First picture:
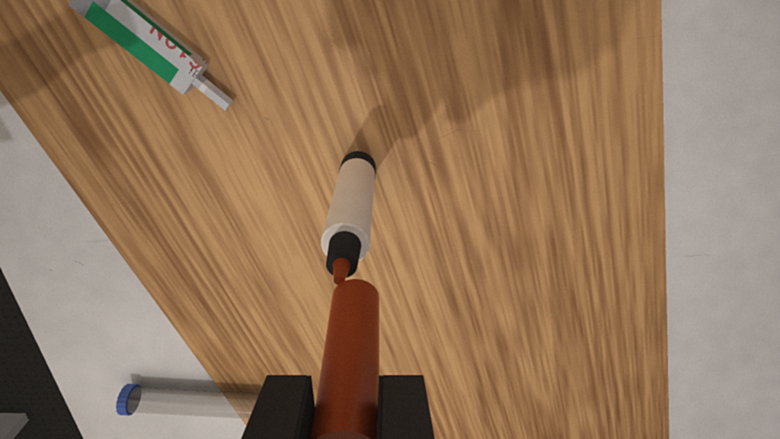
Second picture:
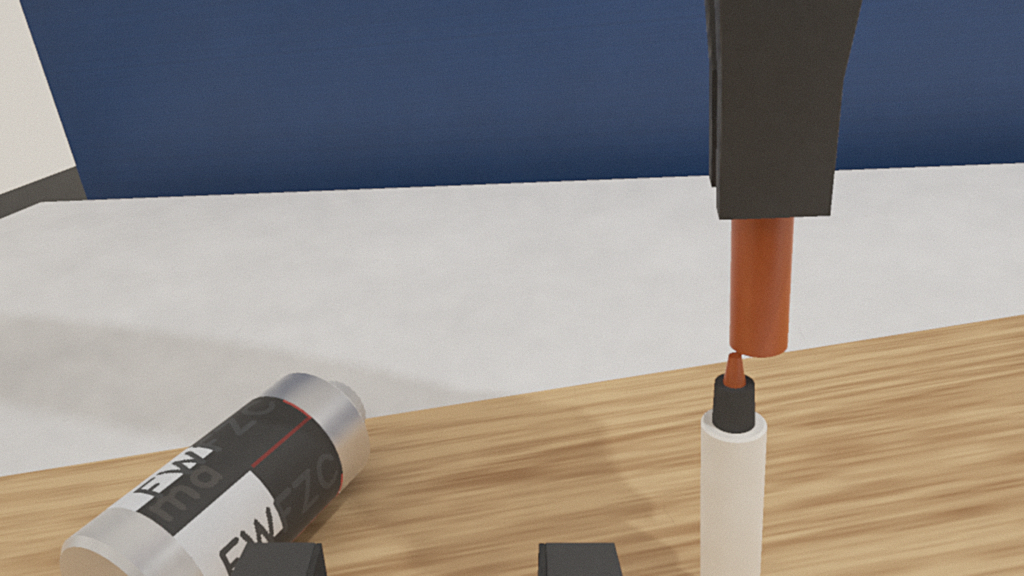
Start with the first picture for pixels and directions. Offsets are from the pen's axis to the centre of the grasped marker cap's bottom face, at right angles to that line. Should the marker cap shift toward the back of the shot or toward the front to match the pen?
Toward the front
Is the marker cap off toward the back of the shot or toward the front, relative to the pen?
Toward the back
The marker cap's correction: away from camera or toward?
Toward the camera.
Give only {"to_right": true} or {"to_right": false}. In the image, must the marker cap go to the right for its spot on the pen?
{"to_right": false}
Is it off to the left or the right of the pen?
right
